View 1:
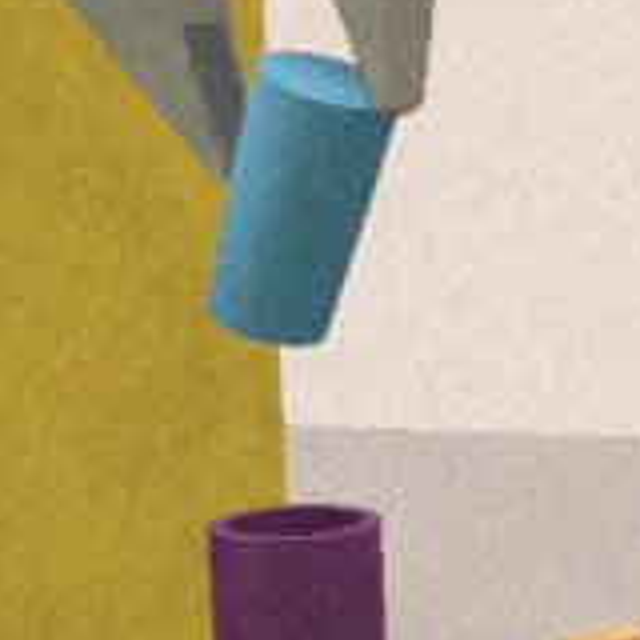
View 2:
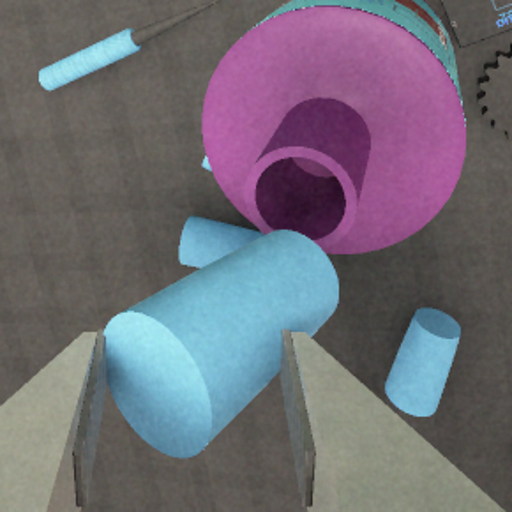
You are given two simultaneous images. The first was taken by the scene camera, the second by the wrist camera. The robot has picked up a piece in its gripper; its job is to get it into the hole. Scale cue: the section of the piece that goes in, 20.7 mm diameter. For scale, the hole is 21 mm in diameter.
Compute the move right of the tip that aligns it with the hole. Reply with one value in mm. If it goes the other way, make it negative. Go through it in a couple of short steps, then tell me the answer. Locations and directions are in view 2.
Tip at (294, 277), hole at (299, 199)
Gap along the axis ≈ 30.1 mm
Pushed straight in, it lands at (318, 208)
Its miss has a component of 20.9 px right
Scale that way ≈ 4.46 px/mm
Offset = 20.9 / 4.46 = 4.7 mm
Final answer: -4.7
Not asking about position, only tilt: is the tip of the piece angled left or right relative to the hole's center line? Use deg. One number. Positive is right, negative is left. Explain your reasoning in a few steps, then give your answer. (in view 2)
Tip at (294, 277)
30 mm back along its center line: (191, 355)
If it were straight, that would be at (257, 384)
The difference has a component of 73.0 px left
At about 6.78 px/mm, that's 73.0 / 6.78 = 10.8 mm
Its rear end leans asin(10.8 / 30) = 21° that way, so its tip points right
Final answer: 21
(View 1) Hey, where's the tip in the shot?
(266, 319)
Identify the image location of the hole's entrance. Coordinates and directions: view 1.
(294, 521)
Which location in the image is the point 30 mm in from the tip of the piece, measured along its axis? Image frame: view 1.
(315, 134)
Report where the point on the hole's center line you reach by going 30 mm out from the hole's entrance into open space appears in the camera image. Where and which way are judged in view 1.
(285, 323)
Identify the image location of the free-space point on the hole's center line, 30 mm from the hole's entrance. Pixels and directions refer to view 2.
(271, 265)
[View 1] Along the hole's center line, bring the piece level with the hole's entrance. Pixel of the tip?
(276, 517)
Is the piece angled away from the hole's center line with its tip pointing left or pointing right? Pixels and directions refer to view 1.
Left
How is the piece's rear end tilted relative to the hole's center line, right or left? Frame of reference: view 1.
Right
